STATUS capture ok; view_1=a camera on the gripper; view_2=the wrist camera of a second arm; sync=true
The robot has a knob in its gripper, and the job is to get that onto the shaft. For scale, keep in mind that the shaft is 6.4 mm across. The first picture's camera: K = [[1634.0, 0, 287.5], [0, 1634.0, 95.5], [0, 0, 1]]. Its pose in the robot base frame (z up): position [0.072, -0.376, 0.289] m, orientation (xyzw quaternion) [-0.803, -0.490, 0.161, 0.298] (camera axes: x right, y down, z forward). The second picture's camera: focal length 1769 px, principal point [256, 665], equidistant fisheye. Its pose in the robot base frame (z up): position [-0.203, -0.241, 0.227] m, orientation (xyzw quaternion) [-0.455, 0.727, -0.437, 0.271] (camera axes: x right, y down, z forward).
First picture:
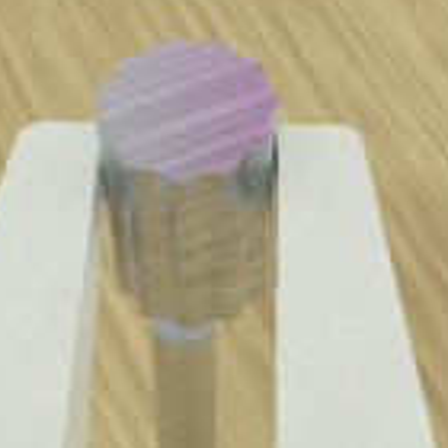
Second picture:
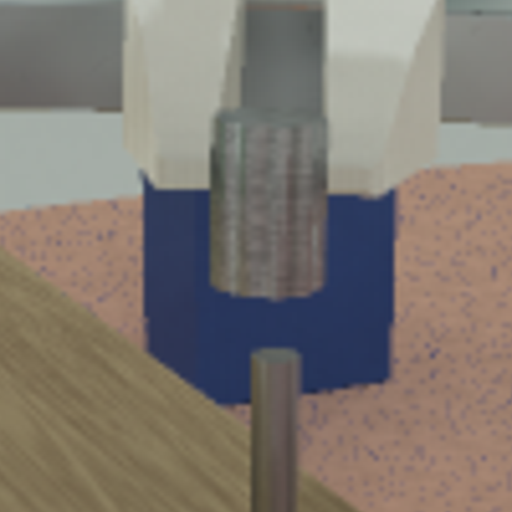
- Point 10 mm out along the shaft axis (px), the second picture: [276, 282]
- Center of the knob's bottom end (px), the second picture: [266, 283]
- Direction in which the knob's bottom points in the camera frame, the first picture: [-0.01, 0.63, 0.77]
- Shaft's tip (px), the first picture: [182, 313]
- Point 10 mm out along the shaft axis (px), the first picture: [181, 255]
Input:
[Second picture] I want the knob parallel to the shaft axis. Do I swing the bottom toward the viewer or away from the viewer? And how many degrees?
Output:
0 degrees
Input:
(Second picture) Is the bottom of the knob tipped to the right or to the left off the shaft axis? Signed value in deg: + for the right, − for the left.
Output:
-1
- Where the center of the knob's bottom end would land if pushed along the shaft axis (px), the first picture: [196, 316]
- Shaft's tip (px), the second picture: [275, 355]
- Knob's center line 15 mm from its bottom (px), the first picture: [189, 159]
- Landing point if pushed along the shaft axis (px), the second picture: [266, 354]
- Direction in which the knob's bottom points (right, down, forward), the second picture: [-0.03, 0.88, 0.47]
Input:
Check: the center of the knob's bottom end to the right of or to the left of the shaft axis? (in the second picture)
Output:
Left
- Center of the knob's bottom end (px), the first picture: [195, 258]
